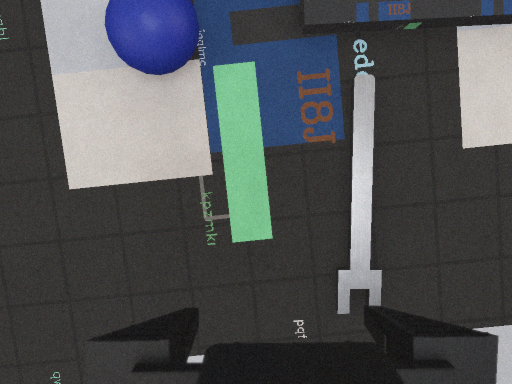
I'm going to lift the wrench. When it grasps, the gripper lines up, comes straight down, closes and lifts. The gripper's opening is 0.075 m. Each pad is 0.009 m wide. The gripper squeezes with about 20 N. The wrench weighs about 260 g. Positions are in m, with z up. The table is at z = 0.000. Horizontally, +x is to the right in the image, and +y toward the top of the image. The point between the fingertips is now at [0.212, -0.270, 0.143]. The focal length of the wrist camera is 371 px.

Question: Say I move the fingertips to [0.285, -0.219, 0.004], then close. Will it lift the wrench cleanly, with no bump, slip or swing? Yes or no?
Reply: Yes

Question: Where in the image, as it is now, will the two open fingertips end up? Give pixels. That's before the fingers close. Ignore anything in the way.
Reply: [313, 182] and [406, 181]

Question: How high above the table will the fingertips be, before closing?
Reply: 0.004 m

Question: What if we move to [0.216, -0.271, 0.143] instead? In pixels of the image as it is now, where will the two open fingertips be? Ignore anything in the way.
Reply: [208, 318] and [373, 316]

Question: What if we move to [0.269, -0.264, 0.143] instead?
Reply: [324, 303] and [490, 301]

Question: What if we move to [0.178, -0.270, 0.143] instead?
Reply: [124, 316] and [289, 314]

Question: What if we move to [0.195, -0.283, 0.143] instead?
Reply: [163, 342] and [326, 340]

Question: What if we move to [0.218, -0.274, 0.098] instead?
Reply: [222, 288] and [352, 287]

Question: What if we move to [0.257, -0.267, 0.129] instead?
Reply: [295, 297] and [448, 295]

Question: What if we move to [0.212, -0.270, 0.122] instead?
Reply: [205, 299] and [352, 297]

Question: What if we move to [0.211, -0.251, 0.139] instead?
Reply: [198, 272] and [361, 270]
